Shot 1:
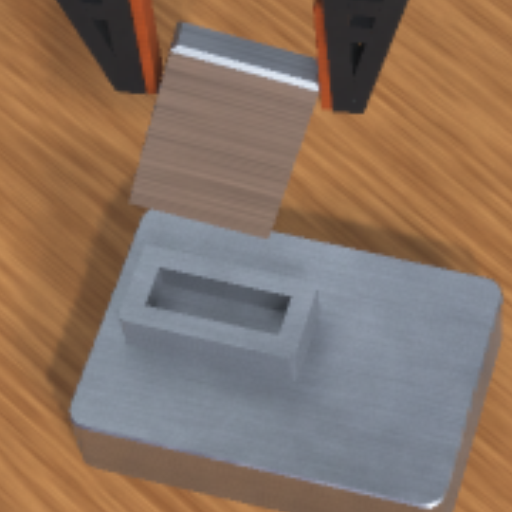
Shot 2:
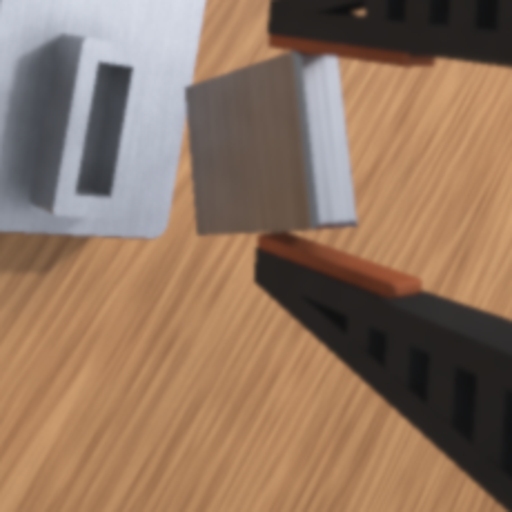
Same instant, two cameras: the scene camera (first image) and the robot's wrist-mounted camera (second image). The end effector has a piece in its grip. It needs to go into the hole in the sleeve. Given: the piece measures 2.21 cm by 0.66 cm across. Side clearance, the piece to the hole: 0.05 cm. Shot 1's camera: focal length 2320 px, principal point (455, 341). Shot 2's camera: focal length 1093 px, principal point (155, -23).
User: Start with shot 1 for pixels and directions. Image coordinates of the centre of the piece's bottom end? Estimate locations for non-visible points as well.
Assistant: (201, 209)
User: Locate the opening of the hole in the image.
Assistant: (218, 300)
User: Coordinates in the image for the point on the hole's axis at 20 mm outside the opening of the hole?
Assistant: (206, 237)
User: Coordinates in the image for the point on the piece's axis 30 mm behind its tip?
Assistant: (243, 73)
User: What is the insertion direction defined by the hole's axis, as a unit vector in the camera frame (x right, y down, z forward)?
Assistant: [0.01, 0.49, 0.87]
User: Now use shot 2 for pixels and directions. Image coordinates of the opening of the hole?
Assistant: (104, 129)
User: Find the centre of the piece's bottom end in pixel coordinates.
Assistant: (207, 159)
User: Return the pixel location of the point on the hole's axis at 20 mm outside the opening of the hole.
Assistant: (174, 150)
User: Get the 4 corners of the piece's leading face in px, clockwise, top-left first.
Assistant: (187, 92), (216, 91), (229, 227), (198, 230)
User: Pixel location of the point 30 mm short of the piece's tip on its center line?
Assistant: (310, 140)
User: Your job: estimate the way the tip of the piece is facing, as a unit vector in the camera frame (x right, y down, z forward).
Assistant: [-0.39, 0.23, 0.89]
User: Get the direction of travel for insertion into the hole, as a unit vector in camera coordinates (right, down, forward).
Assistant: [-0.59, -0.05, 0.81]
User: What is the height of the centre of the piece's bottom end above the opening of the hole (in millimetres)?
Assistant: 28.4 mm
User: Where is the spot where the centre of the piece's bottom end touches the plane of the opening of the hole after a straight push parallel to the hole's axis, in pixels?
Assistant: (104, 129)
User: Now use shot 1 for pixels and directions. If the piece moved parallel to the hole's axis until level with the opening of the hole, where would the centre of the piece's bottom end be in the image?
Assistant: (218, 301)
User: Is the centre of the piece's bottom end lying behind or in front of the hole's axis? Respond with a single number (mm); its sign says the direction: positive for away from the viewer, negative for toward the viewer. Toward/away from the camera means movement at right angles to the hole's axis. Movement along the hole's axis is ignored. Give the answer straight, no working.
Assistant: -0.1
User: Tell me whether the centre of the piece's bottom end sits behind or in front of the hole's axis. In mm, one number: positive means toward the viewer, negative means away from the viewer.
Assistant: +0.1
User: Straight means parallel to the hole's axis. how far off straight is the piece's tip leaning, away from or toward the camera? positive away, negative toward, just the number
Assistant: -7°
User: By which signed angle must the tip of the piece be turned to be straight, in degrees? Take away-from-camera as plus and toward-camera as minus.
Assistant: +7°
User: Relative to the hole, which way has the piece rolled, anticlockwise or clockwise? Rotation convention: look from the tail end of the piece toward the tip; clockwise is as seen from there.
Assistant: Anticlockwise
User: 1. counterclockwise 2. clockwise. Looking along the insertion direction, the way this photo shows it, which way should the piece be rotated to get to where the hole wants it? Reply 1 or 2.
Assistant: 2
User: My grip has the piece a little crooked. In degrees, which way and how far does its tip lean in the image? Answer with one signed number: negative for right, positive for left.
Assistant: 19°
